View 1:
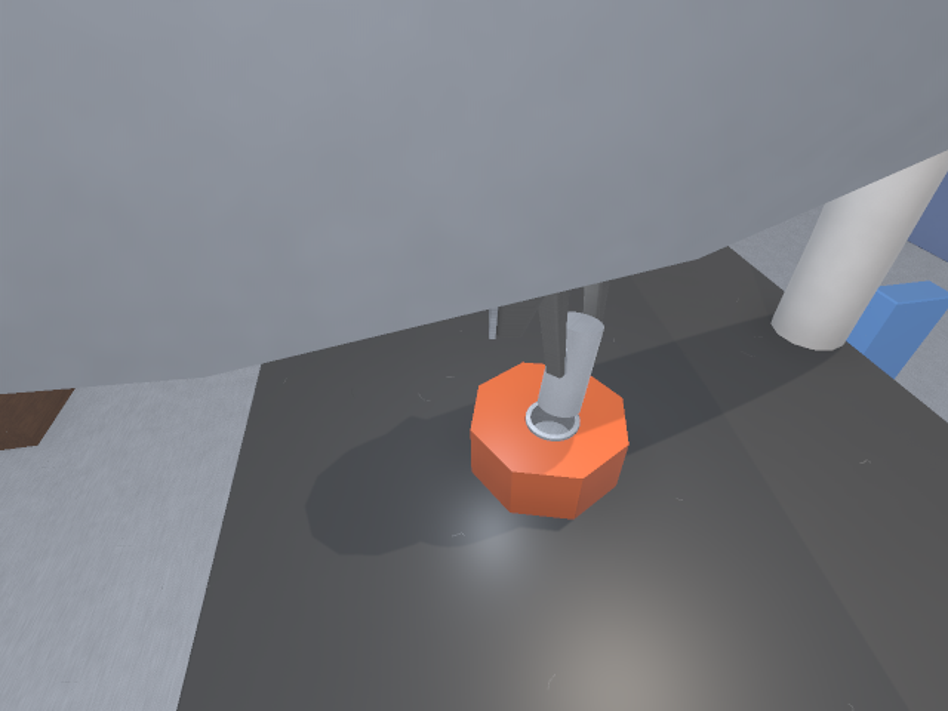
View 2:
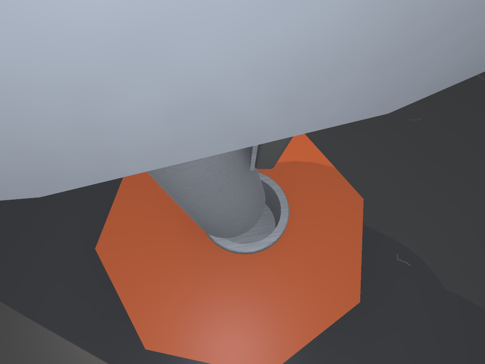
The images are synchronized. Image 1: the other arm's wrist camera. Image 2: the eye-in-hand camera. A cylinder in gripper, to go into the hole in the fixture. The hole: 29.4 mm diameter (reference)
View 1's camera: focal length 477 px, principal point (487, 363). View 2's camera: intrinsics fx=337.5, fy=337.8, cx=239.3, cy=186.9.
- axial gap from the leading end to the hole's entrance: 7 mm
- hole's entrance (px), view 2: (244, 208)
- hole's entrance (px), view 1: (552, 417)
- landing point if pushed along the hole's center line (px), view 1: (557, 412)
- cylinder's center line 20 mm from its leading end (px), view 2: (214, 178)
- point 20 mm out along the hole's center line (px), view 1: (555, 396)
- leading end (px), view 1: (559, 404)
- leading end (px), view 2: (228, 201)
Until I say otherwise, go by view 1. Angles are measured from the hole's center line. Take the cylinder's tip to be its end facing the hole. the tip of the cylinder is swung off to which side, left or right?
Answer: left
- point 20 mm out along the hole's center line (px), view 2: (246, 186)
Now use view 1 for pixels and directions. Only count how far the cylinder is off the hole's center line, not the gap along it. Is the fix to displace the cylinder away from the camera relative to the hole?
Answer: No
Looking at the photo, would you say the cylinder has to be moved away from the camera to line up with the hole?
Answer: No
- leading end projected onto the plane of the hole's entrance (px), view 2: (228, 209)
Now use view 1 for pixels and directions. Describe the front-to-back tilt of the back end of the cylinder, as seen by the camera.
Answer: Leaning away from the camera
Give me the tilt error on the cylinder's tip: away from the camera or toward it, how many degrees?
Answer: Toward the camera, 11°
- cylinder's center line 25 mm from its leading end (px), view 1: (567, 372)
